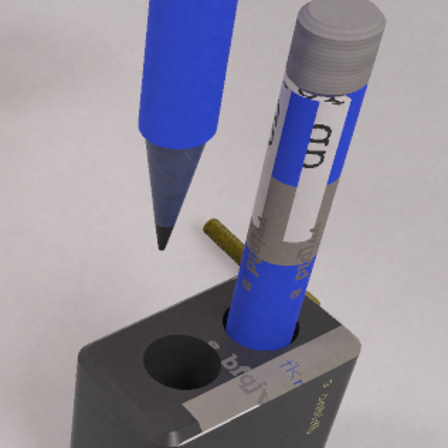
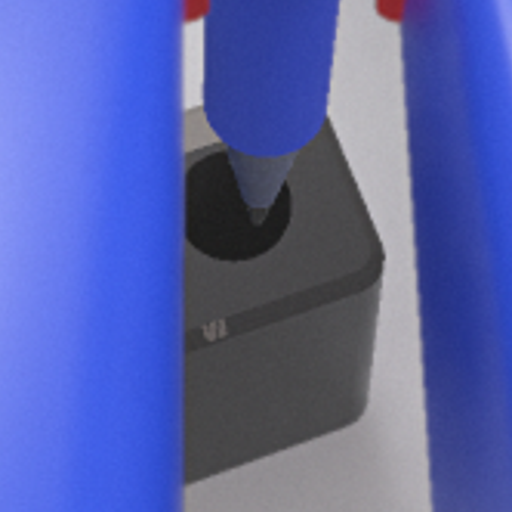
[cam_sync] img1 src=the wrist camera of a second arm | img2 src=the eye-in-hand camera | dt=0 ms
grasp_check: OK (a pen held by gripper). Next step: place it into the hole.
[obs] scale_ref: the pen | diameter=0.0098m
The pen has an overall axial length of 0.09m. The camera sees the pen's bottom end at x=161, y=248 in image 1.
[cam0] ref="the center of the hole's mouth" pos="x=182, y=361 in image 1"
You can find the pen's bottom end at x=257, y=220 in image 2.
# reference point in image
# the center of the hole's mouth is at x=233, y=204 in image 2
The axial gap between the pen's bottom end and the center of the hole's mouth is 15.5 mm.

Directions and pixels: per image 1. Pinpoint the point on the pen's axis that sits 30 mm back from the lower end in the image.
x=185, y=63
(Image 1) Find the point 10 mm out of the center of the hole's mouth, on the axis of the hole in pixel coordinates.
x=191, y=313
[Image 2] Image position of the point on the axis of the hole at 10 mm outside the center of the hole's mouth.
x=231, y=159
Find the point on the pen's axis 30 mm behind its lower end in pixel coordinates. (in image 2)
x=269, y=40
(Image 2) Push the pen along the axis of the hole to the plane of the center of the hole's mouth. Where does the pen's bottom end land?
x=258, y=288
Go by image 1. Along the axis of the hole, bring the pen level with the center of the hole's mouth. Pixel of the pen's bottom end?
x=149, y=326
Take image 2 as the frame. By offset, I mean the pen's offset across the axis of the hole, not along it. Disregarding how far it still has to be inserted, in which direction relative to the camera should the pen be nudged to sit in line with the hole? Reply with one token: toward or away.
away
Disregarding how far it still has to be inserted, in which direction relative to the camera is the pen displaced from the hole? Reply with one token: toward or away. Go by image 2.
toward
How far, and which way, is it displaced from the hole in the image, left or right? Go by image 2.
2 mm right
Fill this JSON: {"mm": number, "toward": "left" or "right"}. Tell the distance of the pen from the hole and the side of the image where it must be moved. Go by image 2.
{"mm": 2, "toward": "left"}
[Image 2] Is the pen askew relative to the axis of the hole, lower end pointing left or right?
left
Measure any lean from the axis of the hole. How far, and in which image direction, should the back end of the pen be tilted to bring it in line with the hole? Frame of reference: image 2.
2.1° to the left
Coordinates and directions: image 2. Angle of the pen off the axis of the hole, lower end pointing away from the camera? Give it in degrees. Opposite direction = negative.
-2.1
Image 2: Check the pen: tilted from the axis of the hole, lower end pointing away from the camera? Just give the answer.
no
